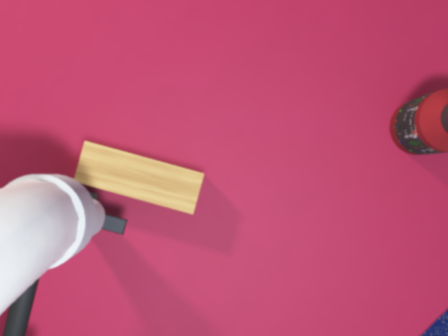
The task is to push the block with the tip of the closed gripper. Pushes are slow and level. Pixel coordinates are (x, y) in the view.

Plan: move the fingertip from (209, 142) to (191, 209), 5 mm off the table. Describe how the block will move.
It slides, and turns clockwise by about 30° (seen from above).
